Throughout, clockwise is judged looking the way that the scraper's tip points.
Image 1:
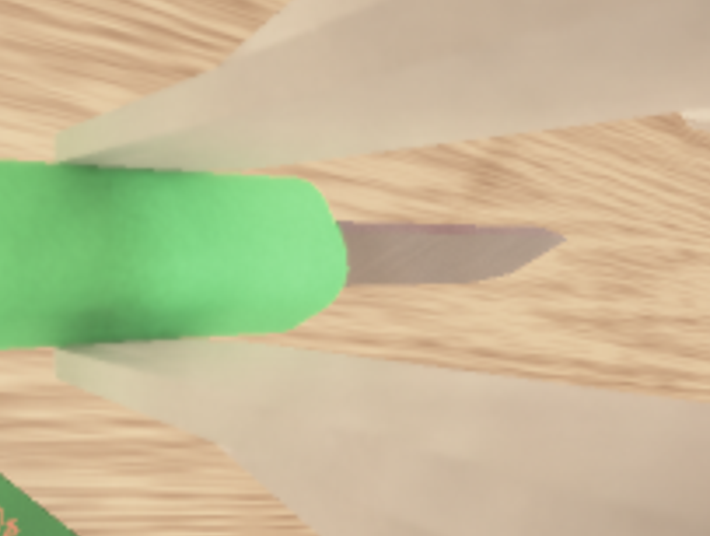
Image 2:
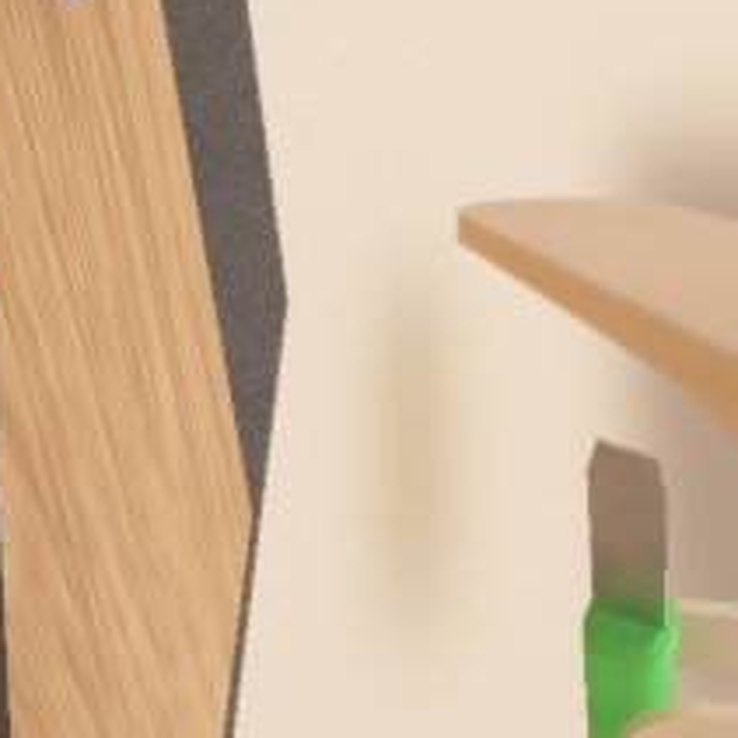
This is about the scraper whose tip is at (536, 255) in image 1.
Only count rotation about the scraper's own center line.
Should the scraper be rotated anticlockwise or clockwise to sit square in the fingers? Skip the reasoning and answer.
clockwise
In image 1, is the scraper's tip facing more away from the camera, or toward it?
away
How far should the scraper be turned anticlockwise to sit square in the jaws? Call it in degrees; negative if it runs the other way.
-28
